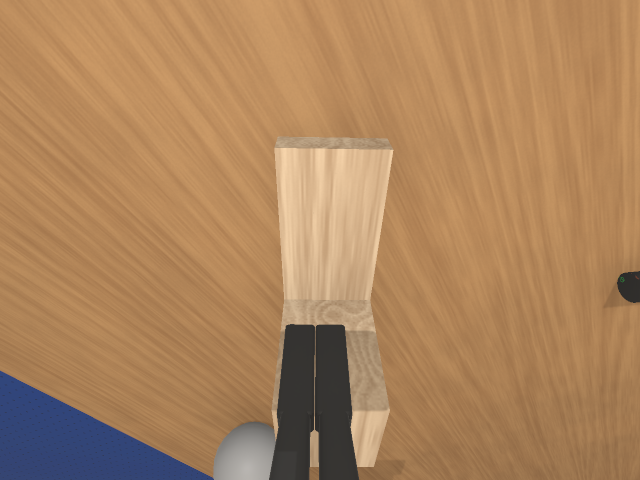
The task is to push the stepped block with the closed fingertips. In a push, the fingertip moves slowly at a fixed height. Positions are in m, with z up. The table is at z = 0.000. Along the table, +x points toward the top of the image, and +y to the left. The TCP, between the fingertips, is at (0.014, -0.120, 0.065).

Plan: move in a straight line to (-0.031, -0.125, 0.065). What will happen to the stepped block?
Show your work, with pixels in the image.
The push goes from (315, 334) to (329, 406).
In the image, it goes mostly down.
The center of mass is at (327, 338). Projected to the push's height, it's at (329, 413).
The push's line passes through the center of mass.
Pushing down, through the center of mass, slides it with almost no turn.
Answer: It slides along with almost no turn.

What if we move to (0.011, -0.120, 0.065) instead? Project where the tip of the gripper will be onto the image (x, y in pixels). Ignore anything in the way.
(315, 340)

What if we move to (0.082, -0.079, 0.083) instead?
(33, 141)

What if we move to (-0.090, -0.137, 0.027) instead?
(345, 392)

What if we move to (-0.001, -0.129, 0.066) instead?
(341, 364)

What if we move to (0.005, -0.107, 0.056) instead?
(279, 330)

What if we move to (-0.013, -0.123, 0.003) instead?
(322, 269)

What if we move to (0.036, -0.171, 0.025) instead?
(450, 210)
